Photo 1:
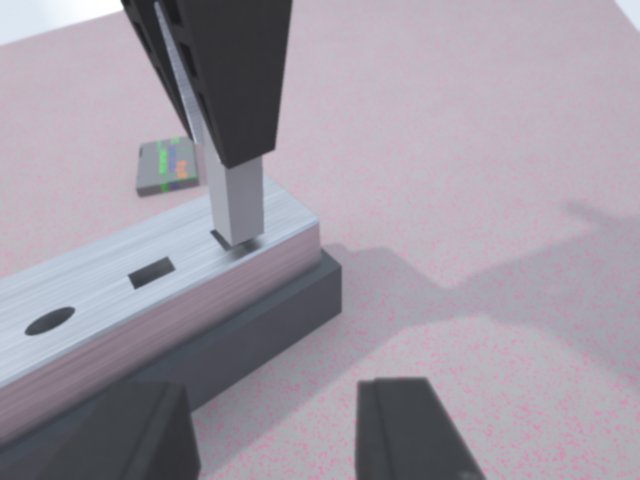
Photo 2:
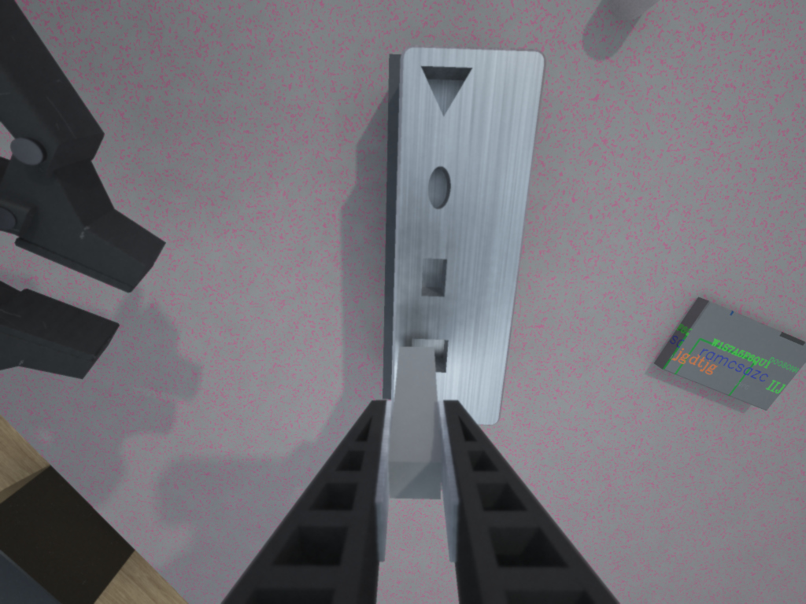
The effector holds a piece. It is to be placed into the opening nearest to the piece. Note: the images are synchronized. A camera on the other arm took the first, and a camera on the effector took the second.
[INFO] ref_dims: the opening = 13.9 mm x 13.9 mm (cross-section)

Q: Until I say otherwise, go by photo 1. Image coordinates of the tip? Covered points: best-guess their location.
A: (239, 230)
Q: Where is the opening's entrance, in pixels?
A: (234, 233)
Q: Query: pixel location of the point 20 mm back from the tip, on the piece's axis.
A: (235, 181)
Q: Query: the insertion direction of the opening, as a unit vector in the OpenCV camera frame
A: [0.04, 0.73, 0.68]
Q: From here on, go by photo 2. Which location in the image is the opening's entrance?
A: (429, 355)
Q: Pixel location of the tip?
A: (416, 361)
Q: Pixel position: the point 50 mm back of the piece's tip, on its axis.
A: (415, 473)
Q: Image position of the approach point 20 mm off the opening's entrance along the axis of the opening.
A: (432, 381)
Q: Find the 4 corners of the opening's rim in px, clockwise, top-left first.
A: (412, 338), (448, 340), (446, 372), (410, 371)
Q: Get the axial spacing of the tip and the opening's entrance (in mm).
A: 4.7 mm
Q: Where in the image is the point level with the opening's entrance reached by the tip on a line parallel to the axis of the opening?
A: (416, 356)
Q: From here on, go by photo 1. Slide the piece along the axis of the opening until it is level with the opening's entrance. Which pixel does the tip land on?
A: (241, 239)
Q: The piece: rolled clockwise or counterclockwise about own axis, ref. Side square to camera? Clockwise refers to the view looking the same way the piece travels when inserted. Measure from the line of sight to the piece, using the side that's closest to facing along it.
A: Counterclockwise
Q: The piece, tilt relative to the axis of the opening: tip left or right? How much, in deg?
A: Left, 8 degrees
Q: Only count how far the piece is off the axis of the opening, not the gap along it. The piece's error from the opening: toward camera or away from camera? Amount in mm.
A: Toward camera, 4.7 mm.
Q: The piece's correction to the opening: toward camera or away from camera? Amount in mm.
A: Away from camera, 4.7 mm.
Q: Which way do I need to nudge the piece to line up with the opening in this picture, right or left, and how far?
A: Left, 1.9 mm
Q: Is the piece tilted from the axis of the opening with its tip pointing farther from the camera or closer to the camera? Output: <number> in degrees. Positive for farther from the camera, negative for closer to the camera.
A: -2
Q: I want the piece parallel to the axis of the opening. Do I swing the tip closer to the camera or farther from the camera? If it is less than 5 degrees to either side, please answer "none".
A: none
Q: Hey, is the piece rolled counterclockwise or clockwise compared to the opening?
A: Counterclockwise
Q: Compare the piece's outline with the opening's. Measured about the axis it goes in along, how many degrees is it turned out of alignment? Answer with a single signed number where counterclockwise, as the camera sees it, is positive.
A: +3 degrees
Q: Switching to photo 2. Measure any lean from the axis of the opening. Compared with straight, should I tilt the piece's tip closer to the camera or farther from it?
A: Farther from the camera.
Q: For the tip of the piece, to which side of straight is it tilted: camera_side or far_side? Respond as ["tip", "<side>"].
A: ["tip", "camera_side"]
